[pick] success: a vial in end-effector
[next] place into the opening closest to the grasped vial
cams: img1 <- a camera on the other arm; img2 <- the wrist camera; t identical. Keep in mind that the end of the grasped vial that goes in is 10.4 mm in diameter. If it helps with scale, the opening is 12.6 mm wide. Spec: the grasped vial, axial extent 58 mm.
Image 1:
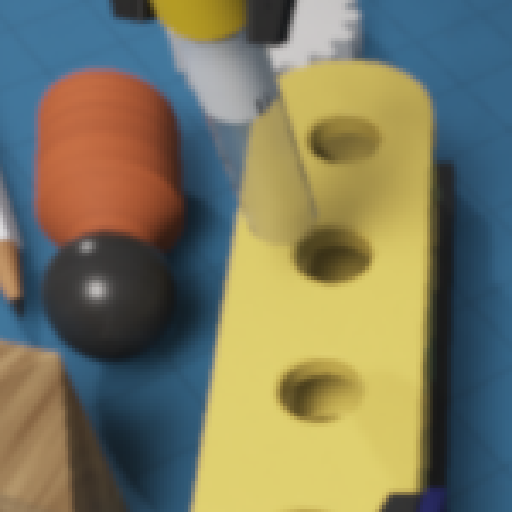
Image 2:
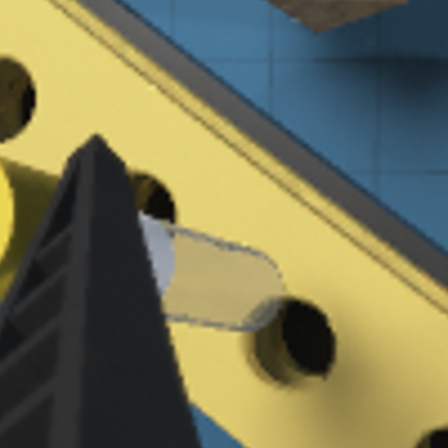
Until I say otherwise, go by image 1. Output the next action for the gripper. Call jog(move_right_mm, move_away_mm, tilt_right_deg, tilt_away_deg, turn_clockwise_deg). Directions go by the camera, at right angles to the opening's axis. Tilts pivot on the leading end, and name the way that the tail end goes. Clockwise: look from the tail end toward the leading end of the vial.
jog(6.8, 4.6, 5, 10, 0)
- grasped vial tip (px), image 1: (283, 219)
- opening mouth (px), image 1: (333, 253)
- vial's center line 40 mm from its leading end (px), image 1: (216, 23)
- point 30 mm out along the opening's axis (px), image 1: (311, 99)
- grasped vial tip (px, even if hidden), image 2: (248, 290)
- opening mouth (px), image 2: (286, 345)
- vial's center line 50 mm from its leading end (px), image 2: (6, 232)
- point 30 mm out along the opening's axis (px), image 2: (208, 373)
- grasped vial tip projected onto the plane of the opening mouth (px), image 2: (278, 284)
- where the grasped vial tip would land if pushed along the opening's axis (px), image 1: (294, 279)
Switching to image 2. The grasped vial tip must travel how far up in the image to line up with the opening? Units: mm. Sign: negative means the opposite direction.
-8
